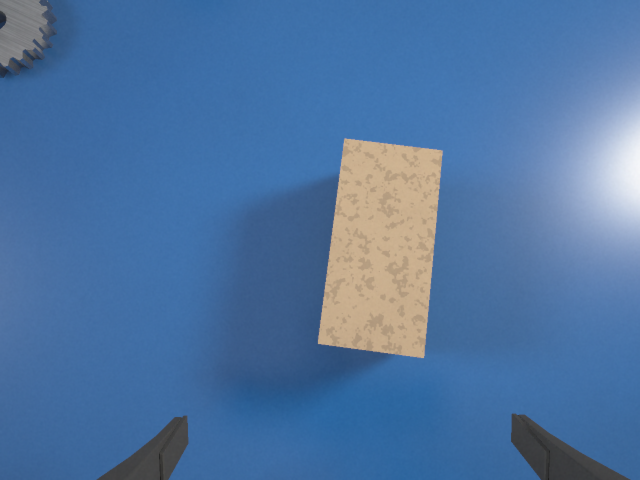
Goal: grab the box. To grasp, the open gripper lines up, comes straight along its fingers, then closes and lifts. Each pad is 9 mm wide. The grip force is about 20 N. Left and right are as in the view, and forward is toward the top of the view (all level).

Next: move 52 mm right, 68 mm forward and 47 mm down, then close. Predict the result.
A finger hits the box on the way in.

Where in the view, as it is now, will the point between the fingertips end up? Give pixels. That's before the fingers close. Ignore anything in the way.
(457, 243)

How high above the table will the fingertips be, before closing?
9 mm

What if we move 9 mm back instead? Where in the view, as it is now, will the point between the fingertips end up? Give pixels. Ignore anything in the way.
(349, 459)

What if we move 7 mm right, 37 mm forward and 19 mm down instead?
(363, 313)

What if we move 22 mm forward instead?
(348, 358)

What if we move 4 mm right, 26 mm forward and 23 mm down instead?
(356, 342)
